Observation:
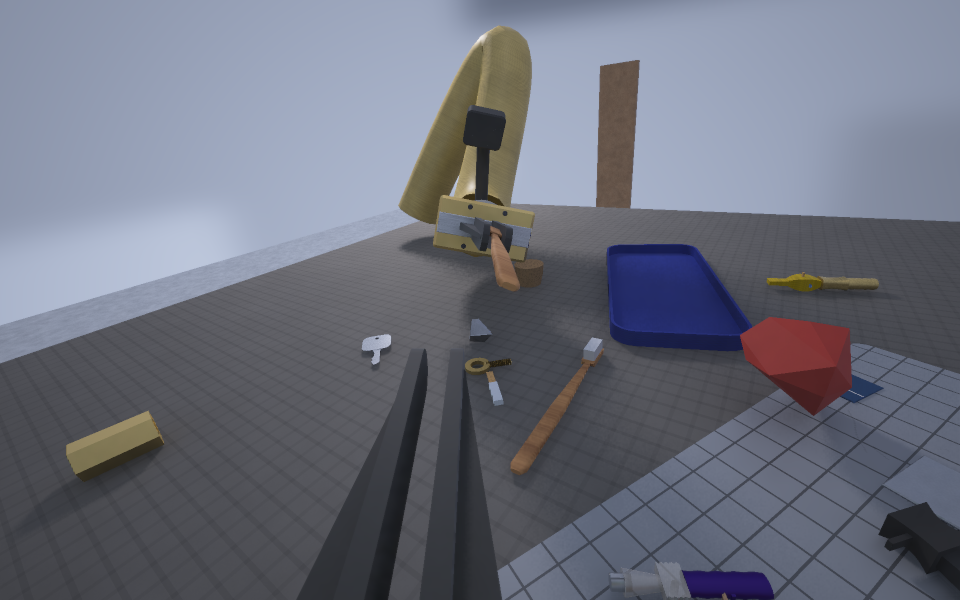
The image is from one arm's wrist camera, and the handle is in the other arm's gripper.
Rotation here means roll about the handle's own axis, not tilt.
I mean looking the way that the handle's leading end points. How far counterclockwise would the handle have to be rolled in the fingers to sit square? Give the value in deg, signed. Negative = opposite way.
-12
